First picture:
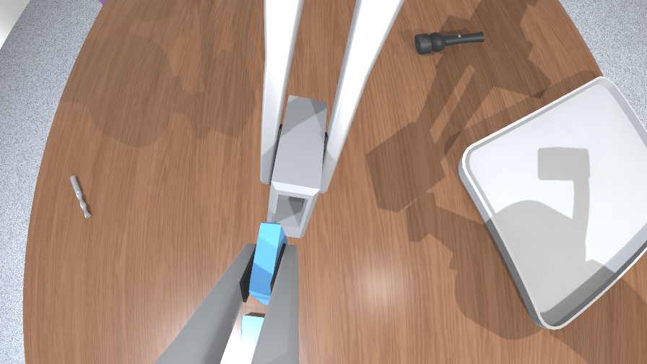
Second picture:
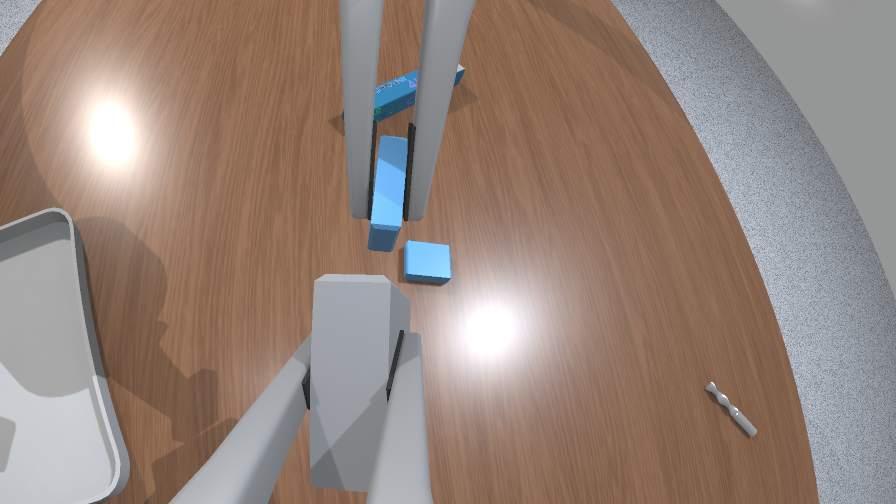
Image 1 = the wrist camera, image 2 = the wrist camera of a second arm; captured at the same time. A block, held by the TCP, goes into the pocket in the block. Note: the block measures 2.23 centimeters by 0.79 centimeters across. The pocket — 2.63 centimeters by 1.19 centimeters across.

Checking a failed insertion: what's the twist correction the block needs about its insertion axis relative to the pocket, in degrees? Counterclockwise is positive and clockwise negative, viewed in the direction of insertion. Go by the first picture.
-14°
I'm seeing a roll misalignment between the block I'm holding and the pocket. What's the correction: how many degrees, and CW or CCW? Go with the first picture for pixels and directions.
14° CW
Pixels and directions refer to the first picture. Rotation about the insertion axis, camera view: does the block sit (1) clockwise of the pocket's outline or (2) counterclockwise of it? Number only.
2
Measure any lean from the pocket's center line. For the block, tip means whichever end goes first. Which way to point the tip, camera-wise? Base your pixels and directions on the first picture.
Away from the camera.
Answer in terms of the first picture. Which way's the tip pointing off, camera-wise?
Toward the camera.
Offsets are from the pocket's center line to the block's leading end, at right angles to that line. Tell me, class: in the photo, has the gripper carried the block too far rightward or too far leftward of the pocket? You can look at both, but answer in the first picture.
It has carried it too far leftward.
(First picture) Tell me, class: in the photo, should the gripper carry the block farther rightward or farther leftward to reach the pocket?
It should carry it farther rightward.
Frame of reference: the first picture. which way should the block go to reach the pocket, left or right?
right
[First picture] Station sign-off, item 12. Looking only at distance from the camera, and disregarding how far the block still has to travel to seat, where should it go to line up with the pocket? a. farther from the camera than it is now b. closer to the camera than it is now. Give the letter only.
a
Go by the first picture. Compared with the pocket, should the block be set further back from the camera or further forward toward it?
Further back
